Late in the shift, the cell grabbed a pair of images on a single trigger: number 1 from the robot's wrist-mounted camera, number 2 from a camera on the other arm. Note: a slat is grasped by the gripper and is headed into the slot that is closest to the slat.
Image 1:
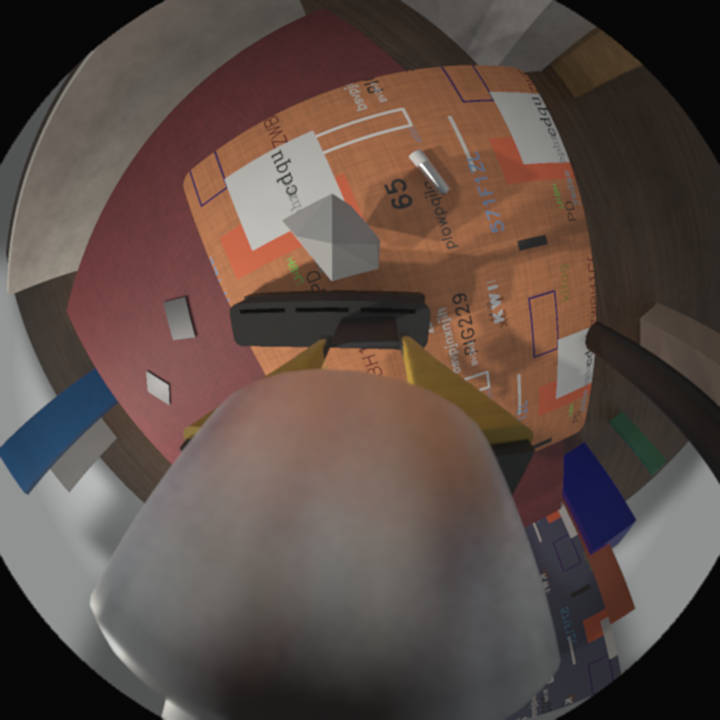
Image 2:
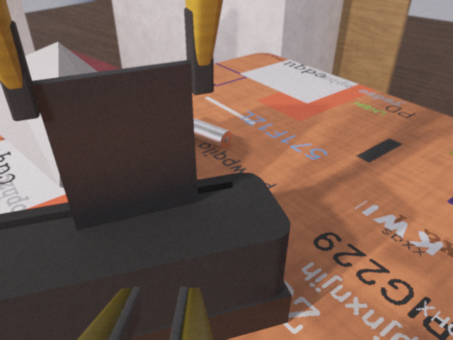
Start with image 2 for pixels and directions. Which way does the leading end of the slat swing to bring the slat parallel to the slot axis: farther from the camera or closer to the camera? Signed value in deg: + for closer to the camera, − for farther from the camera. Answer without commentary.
1
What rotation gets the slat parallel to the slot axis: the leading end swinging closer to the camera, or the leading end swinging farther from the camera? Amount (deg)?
closer, 1°
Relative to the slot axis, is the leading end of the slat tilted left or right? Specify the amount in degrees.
right, 1°
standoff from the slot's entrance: 0 mm
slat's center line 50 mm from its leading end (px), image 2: (117, 89)
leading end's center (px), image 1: (368, 318)
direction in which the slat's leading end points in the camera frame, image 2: [0.01, 0.81, 0.58]
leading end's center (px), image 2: (139, 212)
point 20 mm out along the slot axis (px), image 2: (175, 152)
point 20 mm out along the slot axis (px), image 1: (389, 317)
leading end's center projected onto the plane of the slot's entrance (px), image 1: (368, 318)
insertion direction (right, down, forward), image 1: [0.07, -0.43, 0.90]
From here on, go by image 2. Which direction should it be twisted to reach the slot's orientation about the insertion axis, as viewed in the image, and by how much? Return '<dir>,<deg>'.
clockwise,4
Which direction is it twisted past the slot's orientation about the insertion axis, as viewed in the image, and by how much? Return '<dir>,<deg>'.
counterclockwise,4
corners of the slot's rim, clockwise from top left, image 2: (119, 201), (232, 181), (235, 187), (120, 208)
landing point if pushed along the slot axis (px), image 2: (139, 213)
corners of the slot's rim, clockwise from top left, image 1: (360, 307), (416, 309), (415, 314), (360, 312)
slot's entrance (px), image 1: (388, 310)
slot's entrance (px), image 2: (178, 194)
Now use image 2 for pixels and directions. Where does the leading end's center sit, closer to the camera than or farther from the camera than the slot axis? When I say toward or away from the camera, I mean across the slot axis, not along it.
closer
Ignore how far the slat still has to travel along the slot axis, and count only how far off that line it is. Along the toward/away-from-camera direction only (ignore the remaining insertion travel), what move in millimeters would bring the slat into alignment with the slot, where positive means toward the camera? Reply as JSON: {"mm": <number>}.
{"mm": -9}
